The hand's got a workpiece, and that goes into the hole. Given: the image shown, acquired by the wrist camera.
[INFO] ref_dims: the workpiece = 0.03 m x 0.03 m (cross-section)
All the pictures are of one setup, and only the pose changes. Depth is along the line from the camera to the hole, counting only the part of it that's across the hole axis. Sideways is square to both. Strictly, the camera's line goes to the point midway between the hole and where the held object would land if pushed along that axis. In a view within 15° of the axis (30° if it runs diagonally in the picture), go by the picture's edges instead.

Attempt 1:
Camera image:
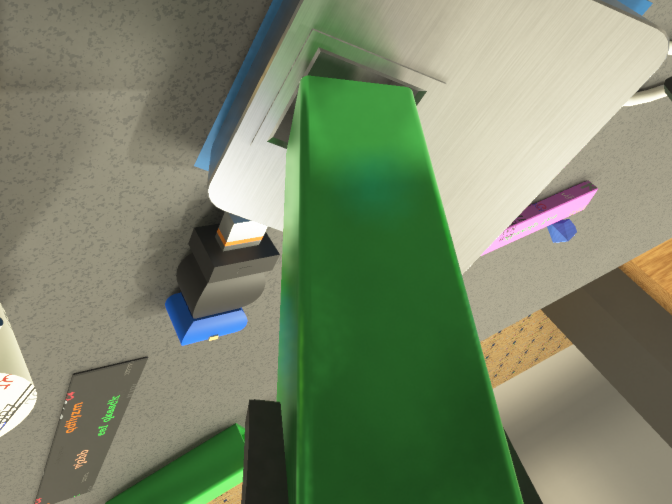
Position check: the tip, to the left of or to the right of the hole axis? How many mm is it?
0 mm

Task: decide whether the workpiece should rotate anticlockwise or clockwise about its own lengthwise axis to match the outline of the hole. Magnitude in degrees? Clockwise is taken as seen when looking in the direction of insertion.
18 degrees clockwise

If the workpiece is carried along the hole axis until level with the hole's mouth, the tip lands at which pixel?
(343, 117)

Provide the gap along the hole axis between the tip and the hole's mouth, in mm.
5

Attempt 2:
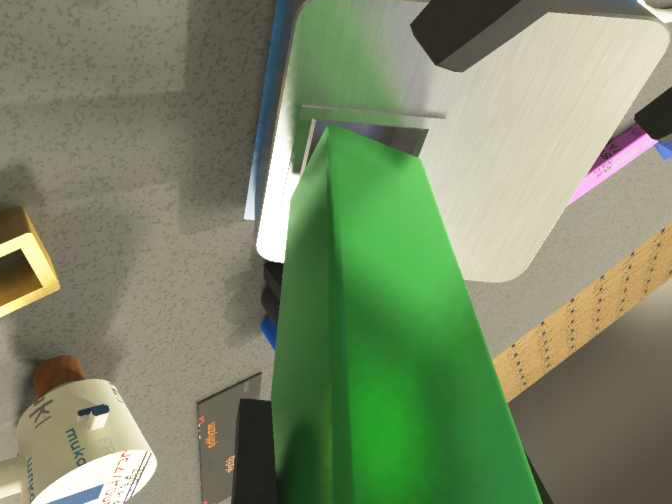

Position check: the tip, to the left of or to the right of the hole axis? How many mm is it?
2 mm left

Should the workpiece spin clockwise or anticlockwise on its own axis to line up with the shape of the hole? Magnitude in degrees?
14 degrees anticlockwise

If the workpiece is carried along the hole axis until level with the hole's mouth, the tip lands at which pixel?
(351, 171)

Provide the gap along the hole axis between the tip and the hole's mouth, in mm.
5

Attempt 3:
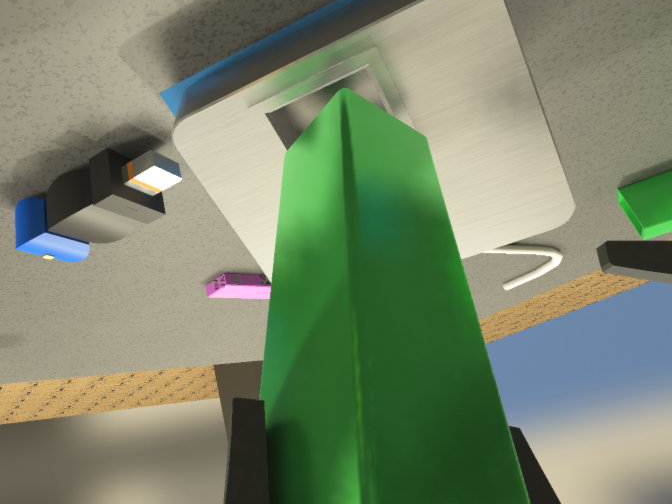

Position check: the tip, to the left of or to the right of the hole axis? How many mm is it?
3 mm right

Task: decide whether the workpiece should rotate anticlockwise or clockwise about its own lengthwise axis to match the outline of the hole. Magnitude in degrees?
29 degrees clockwise

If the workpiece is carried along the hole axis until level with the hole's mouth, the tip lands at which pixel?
(348, 132)

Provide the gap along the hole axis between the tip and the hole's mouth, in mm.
10

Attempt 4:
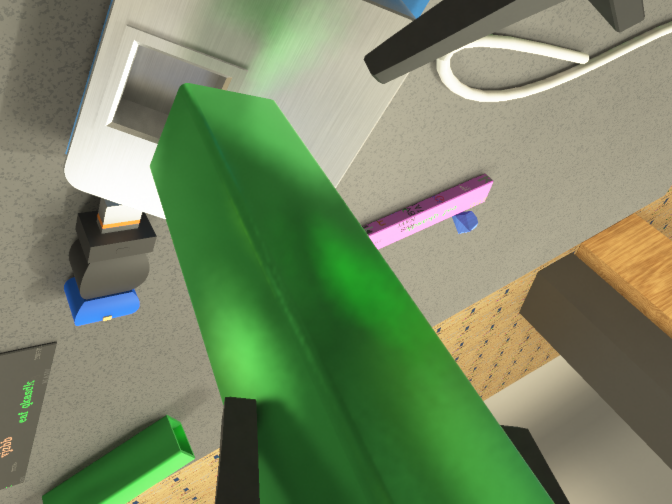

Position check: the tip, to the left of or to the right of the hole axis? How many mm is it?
16 mm right

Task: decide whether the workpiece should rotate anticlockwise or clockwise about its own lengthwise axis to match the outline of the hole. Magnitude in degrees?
1 degree clockwise

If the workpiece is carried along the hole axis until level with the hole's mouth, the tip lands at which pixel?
(216, 92)

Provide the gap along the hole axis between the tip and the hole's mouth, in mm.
28

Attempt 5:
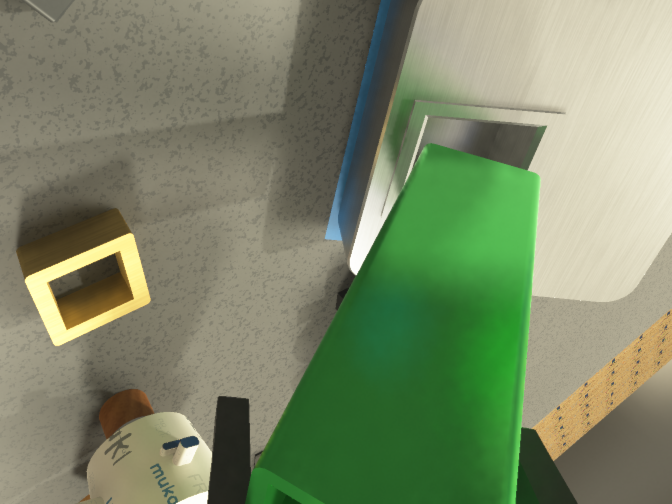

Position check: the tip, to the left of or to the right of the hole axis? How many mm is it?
5 mm left

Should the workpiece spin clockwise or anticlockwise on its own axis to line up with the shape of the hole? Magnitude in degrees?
0 degrees

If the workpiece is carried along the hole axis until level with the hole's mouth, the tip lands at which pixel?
(455, 184)

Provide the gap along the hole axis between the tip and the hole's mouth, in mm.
9

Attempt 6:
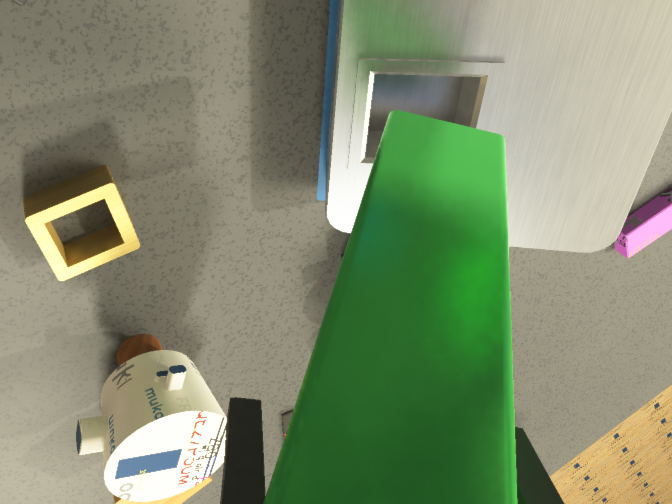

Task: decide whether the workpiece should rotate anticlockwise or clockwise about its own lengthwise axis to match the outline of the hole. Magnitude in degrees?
7 degrees anticlockwise

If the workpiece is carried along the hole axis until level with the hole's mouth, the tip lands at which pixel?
(421, 127)

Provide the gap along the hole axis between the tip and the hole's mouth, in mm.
23

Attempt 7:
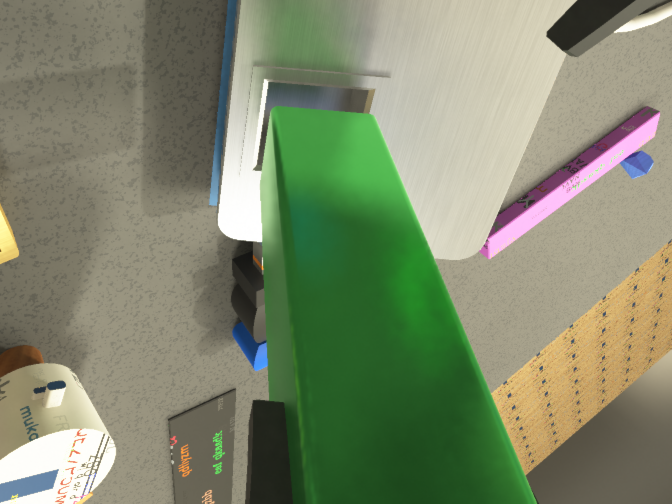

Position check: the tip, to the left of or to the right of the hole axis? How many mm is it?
0 mm

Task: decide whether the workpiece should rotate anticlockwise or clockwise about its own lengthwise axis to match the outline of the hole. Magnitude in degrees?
0 degrees

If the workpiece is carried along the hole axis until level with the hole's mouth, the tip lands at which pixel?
(310, 131)

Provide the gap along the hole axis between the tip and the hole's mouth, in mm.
14

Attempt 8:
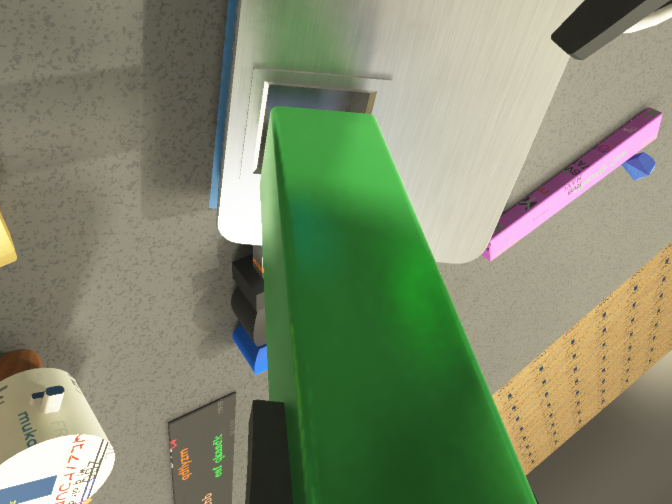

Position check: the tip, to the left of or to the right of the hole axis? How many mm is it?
0 mm

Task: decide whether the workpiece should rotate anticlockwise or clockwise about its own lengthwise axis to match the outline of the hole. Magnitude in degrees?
0 degrees

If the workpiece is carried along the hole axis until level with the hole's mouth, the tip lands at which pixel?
(311, 134)

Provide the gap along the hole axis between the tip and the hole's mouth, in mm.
12
